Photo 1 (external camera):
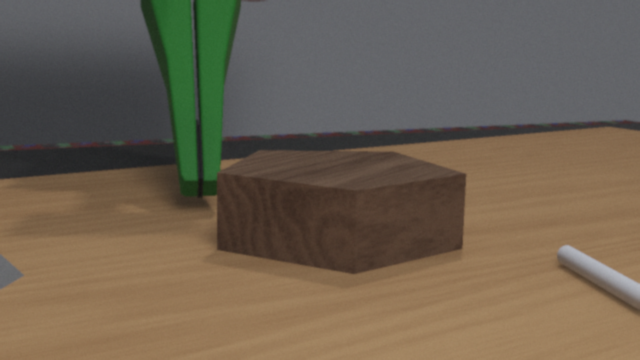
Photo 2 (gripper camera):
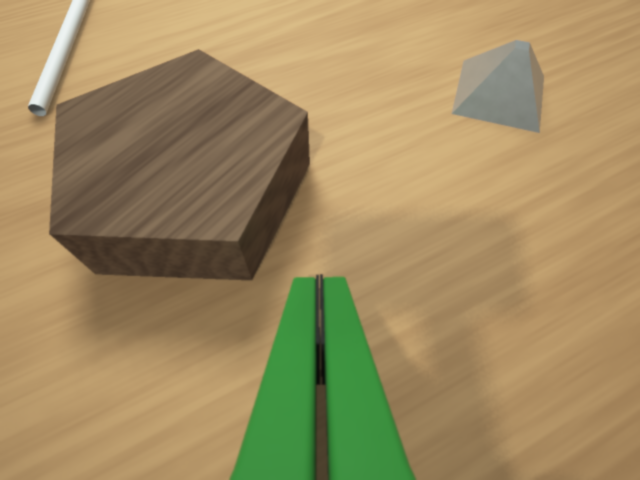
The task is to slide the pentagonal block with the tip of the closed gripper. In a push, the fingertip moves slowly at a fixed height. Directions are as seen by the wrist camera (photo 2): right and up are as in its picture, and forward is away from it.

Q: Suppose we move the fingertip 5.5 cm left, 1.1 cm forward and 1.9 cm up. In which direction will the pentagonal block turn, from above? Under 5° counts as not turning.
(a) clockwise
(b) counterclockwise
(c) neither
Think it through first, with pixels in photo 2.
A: The push goes from (319, 291) to (139, 224).
In photo 2, it goes mostly left.
The center of mass is at (184, 166). Projected to the push's height, it's at (186, 171).
The push's line passes below the center of mass.
Pushing left, below the center of mass, turns it clockwise.
Answer: a

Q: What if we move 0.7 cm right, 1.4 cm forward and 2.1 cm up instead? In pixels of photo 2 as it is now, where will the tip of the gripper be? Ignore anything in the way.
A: (342, 219)

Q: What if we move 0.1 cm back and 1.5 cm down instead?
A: (319, 345)
